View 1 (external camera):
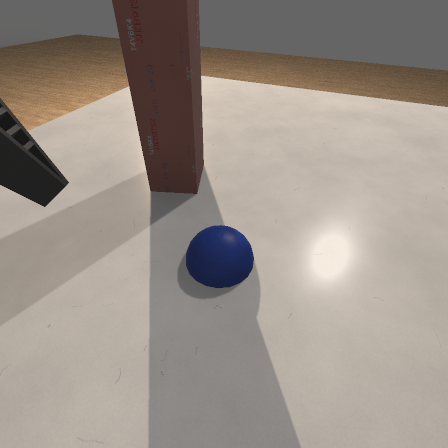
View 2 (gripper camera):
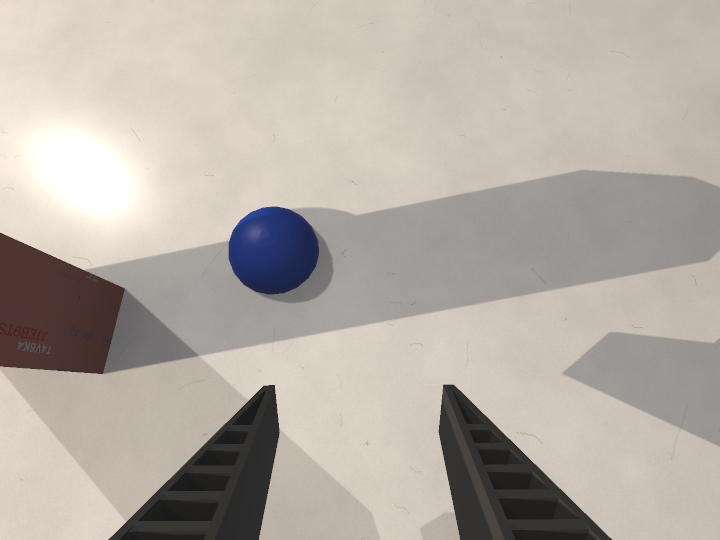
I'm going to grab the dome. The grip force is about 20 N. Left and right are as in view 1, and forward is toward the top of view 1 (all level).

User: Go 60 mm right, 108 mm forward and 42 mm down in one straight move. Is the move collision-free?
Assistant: No
